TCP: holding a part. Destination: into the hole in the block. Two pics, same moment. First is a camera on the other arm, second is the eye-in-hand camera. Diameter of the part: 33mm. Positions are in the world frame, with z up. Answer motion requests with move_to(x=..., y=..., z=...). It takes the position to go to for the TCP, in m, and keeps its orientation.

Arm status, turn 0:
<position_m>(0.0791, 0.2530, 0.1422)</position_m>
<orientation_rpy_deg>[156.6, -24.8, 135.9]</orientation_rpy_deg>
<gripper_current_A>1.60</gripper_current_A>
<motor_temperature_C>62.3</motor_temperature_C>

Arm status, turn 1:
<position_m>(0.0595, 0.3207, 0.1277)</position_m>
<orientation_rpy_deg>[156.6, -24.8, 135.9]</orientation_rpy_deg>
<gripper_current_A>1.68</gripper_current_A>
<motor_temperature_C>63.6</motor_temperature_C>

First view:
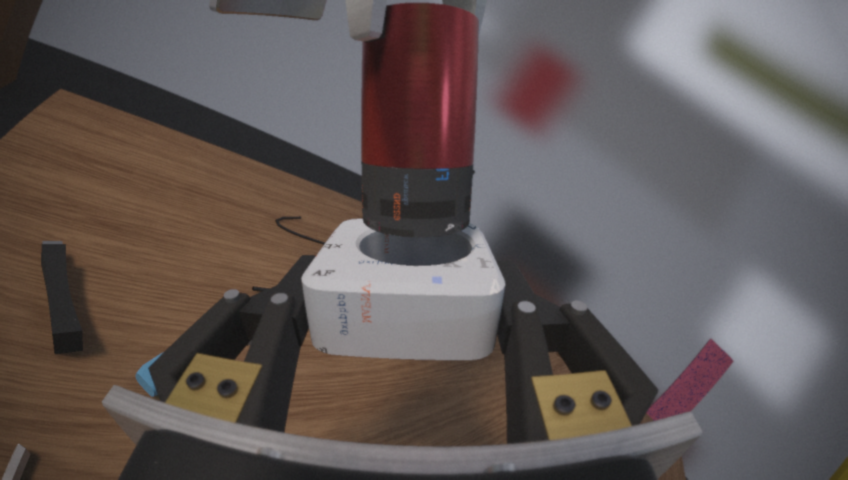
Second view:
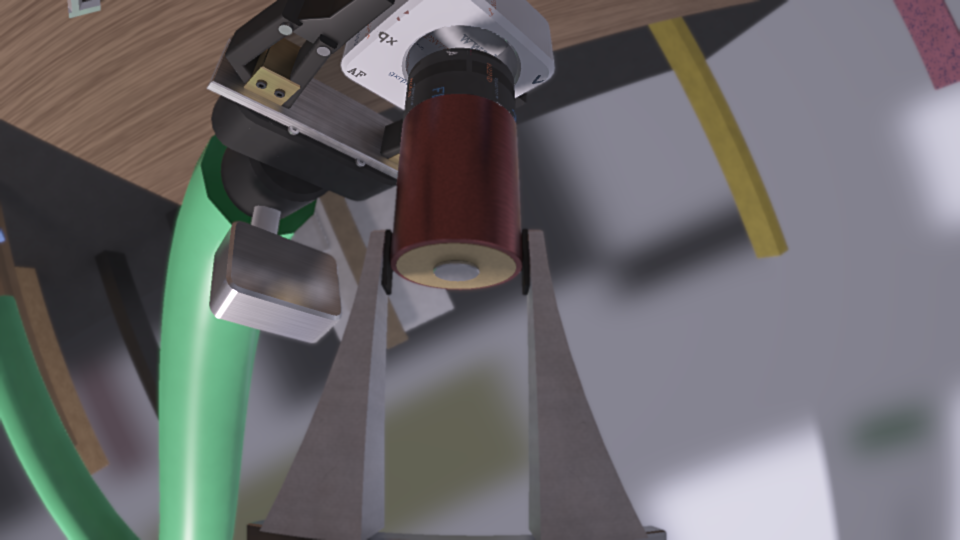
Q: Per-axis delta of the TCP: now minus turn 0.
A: (-0.0196, 0.0677, -0.0145)
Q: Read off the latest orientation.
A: [156.6, -24.8, 135.9]
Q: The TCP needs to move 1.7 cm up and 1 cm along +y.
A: move_to(x=0.0595, y=0.3307, z=0.1447)
